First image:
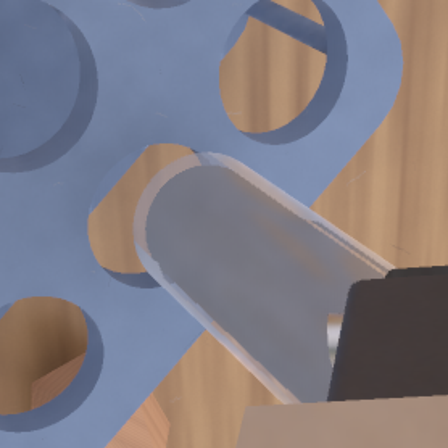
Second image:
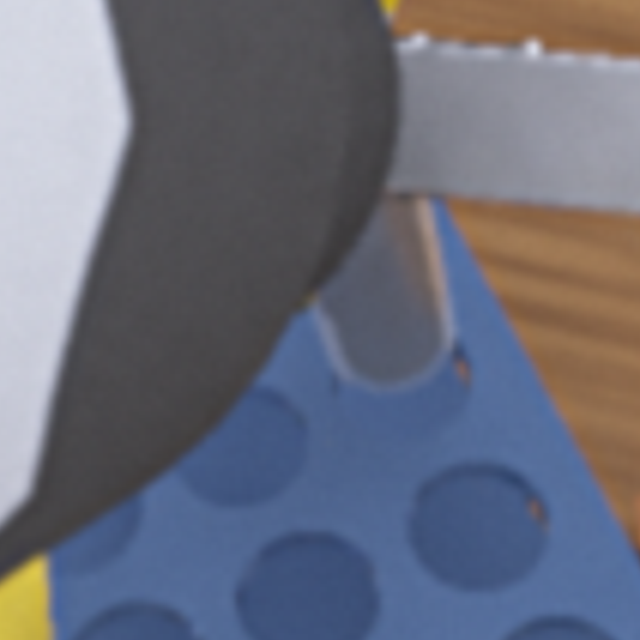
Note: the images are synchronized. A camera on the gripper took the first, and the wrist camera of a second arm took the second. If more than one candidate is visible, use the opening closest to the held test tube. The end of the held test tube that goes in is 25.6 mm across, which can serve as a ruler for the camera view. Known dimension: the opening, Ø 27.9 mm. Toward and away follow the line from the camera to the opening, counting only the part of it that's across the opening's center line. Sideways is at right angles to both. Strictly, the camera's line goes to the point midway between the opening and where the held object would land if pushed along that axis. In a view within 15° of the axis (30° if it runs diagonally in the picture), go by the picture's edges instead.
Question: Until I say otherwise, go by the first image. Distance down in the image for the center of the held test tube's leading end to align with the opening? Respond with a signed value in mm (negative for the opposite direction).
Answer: 3.9
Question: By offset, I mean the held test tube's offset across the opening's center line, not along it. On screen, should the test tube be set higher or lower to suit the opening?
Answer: lower
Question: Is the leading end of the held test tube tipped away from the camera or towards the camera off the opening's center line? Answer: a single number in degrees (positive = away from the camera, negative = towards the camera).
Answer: 7
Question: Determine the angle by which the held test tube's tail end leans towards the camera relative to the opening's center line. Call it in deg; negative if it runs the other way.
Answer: 7
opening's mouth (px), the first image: (159, 218)
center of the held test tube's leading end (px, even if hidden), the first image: (200, 223)
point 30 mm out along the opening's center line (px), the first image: (242, 284)
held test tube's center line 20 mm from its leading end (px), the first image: (248, 262)
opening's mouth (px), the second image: (403, 378)
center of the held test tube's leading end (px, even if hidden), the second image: (390, 336)
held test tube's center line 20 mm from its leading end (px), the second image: (377, 290)
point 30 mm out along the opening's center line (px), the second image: (401, 301)
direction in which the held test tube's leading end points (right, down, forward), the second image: [0.04, 0.37, 0.93]
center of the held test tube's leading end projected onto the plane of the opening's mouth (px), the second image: (391, 364)
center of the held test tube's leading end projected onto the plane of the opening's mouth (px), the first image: (169, 199)
